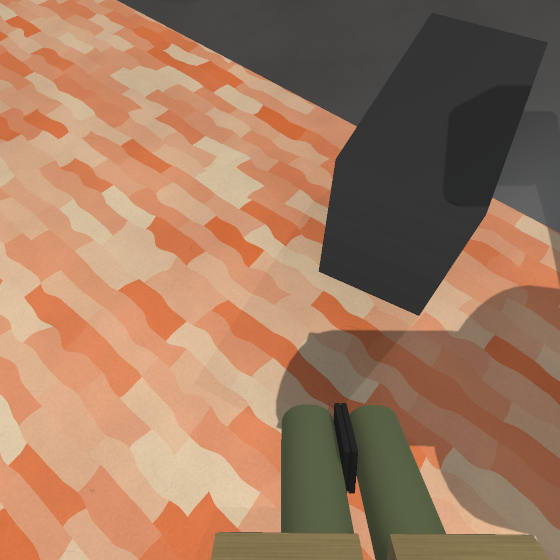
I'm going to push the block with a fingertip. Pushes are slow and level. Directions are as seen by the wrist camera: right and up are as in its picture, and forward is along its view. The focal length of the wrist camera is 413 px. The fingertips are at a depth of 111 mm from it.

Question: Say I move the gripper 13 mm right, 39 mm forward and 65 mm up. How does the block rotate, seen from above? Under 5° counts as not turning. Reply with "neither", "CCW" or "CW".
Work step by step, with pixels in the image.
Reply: The push goes from (339, 421) to (361, 207).
In the image, it goes mostly up.
The center of mass is at (425, 164). Projected to the push's height, it's at (421, 174).
The push's line passes left of the center of mass.
Pushing up, left of the center of mass, turns it clockwise.
Answer: CW
